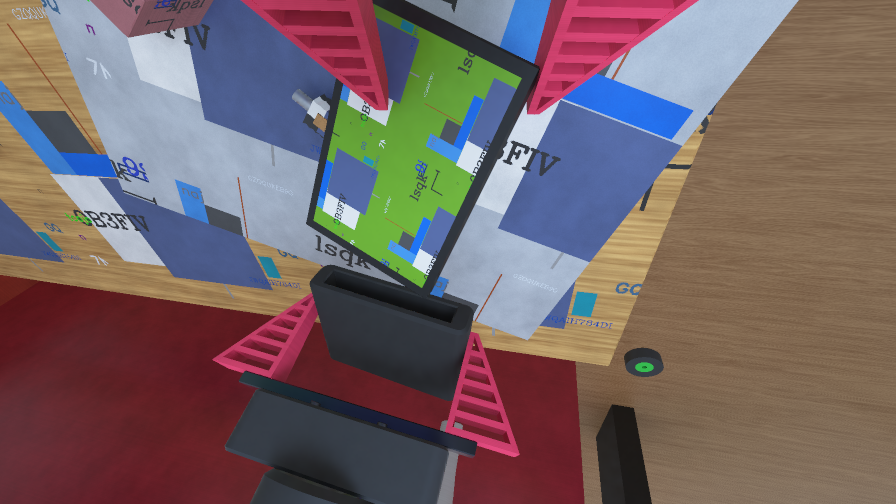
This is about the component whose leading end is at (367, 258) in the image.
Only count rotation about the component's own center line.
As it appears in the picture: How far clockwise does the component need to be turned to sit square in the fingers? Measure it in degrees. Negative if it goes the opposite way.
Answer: -21.5
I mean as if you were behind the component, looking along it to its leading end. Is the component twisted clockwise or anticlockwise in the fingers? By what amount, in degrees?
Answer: Clockwise, 21.5 degrees
